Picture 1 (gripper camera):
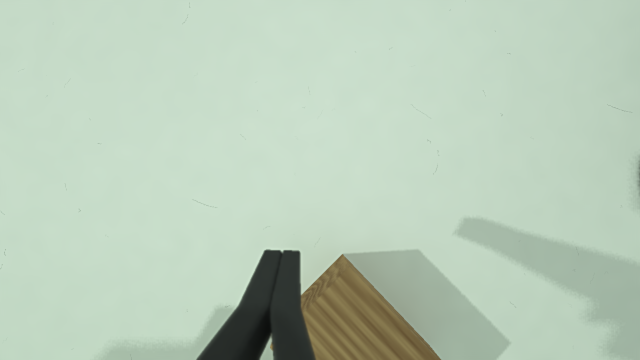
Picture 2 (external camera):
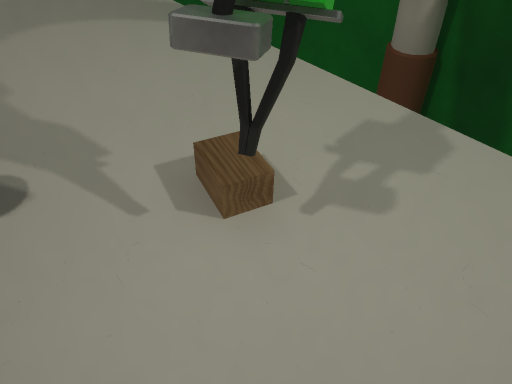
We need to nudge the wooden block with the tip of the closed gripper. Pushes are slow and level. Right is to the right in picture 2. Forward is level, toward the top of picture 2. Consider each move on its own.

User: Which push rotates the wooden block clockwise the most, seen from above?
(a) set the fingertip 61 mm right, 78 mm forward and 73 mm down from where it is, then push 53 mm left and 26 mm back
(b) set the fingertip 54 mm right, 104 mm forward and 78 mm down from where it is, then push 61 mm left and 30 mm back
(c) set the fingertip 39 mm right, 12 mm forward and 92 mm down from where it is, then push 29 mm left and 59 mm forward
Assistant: (a)

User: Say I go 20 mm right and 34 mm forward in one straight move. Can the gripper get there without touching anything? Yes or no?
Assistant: Yes

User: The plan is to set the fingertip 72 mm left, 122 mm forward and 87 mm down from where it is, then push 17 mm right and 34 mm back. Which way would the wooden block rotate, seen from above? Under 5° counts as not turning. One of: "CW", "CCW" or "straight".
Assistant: CCW

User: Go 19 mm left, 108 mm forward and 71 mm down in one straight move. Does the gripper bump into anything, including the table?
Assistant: Yes

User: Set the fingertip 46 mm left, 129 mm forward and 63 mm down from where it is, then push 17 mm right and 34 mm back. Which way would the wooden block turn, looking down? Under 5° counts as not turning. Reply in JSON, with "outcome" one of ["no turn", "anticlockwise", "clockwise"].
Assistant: {"outcome": "no turn"}

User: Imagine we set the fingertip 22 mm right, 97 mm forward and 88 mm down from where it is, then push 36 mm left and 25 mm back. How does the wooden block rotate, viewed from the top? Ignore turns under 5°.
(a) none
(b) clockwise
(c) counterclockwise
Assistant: a

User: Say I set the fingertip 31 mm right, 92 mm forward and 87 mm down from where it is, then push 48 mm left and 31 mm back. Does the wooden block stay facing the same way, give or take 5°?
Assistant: No

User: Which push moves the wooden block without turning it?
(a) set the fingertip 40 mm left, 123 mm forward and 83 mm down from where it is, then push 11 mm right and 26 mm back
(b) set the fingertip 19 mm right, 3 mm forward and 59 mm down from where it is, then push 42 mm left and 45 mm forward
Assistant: (a)

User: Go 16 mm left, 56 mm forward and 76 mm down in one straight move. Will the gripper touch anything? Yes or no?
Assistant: Yes
